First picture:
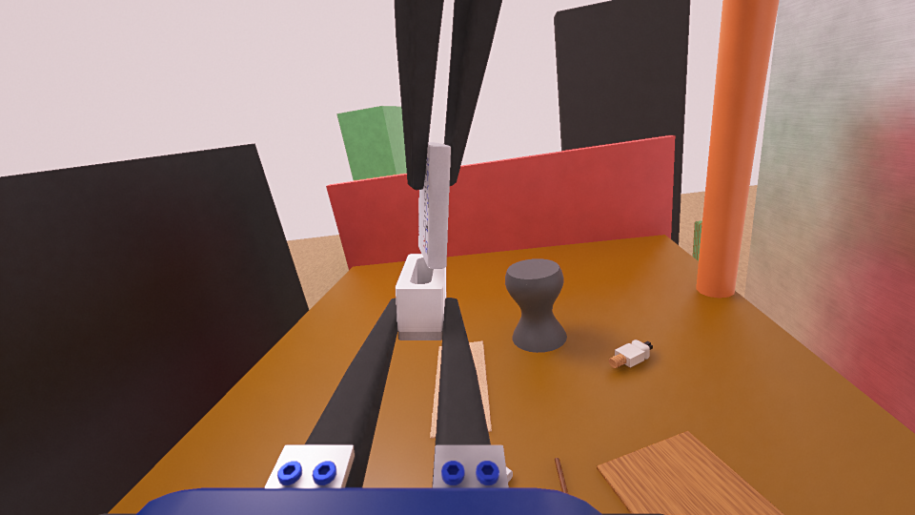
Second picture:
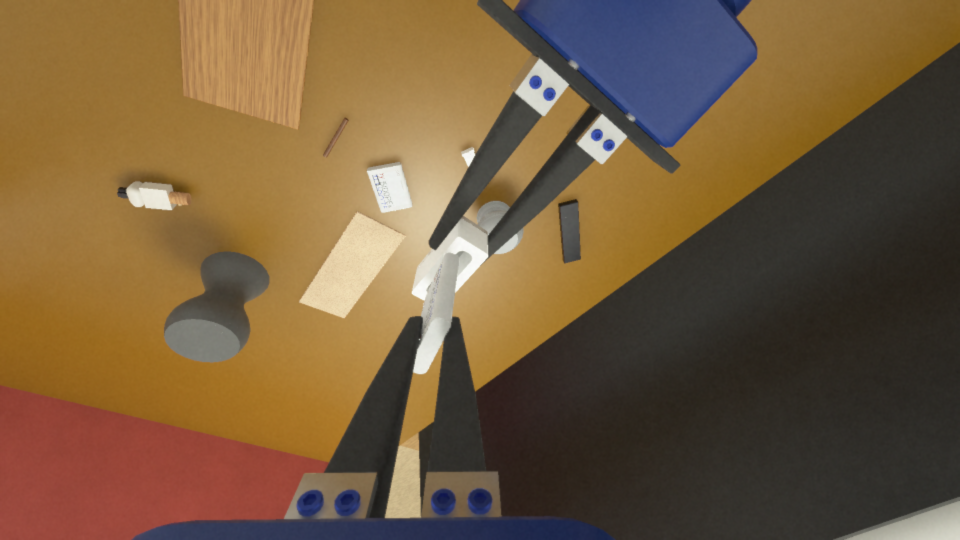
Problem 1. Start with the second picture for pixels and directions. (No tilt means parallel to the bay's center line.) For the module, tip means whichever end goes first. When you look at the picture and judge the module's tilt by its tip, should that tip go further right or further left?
The tip should go further left.

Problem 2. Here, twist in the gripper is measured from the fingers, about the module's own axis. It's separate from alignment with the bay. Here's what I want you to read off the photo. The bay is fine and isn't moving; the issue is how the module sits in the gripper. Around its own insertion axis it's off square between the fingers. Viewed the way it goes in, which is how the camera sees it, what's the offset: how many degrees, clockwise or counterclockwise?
22 degrees clockwise

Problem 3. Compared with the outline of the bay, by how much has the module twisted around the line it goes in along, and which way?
Anticlockwise, 13°.

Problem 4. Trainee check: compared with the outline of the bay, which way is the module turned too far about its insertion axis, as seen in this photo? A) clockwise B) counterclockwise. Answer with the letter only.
B

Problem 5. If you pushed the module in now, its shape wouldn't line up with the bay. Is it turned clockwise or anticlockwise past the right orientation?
It's turned anticlockwise past it.

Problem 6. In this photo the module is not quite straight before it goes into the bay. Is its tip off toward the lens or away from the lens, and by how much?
Away from the lens, 2°

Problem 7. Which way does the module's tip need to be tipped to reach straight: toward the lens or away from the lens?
Toward the lens, by 2°.

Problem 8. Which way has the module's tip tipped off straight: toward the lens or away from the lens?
Away from the lens, by 2°.

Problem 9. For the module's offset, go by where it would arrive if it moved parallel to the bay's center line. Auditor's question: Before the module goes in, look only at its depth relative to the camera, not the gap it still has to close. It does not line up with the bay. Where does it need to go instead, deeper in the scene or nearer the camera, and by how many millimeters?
Deeper in the scene, 1.9 mm

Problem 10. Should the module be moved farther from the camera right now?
Yes

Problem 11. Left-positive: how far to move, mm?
-3.3 mm
